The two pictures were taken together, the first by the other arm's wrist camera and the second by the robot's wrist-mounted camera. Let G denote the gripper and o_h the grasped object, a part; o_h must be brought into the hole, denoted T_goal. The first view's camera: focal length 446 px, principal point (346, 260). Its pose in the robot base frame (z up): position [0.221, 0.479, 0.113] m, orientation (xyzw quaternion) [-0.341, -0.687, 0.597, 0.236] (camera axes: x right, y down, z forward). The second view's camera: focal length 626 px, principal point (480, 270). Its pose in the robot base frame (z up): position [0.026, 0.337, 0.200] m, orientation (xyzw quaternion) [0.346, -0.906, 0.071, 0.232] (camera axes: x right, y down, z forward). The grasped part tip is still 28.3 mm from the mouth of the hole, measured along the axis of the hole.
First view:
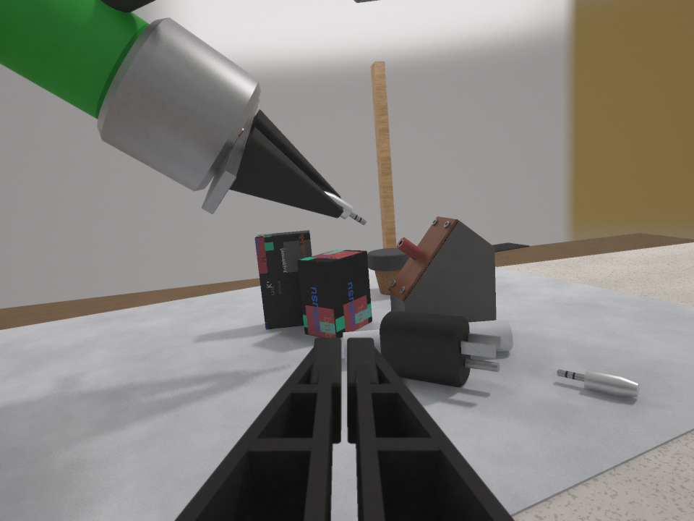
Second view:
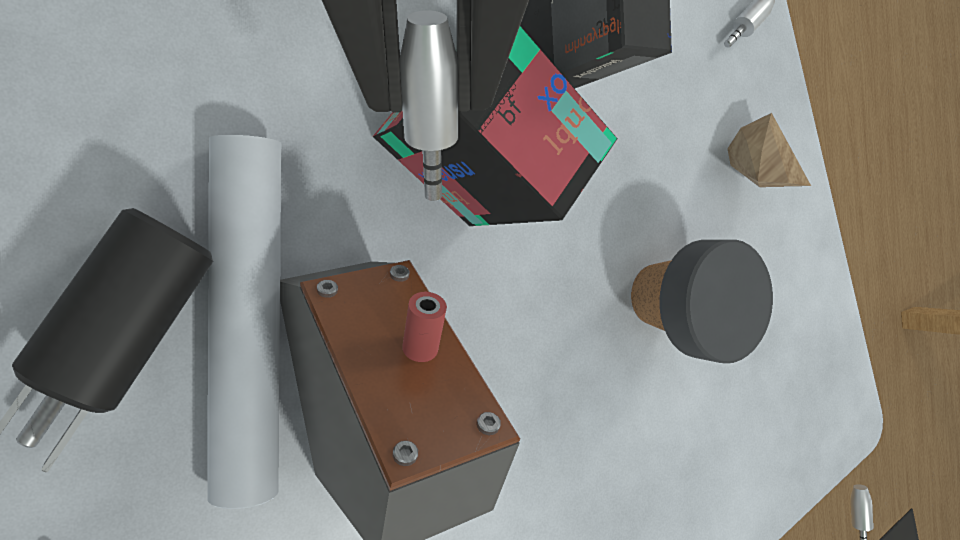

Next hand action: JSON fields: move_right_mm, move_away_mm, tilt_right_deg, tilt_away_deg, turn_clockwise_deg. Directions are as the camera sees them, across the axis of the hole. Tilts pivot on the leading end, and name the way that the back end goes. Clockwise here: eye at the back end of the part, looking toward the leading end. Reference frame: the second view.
{"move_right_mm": 2.6, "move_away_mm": -1.9, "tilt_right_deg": 9, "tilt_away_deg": 1, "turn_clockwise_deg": 0}
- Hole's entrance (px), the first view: (400, 242)
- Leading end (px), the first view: (365, 223)
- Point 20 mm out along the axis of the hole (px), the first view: (377, 226)
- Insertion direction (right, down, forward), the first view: [0.81, 0.54, 0.25]
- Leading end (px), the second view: (433, 197)
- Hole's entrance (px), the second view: (427, 305)
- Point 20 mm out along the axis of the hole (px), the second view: (439, 237)
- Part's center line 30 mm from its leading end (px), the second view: (428, 52)
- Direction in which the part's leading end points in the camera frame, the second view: [-0.02, 0.74, 0.68]
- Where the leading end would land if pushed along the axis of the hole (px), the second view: (417, 297)
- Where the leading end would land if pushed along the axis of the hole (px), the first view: (398, 246)
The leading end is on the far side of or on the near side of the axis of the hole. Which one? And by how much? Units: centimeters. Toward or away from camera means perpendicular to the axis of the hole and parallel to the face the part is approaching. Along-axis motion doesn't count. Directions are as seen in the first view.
Near side, 0.15 cm
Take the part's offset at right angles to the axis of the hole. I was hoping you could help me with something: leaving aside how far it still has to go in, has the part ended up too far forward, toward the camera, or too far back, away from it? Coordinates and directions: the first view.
forward
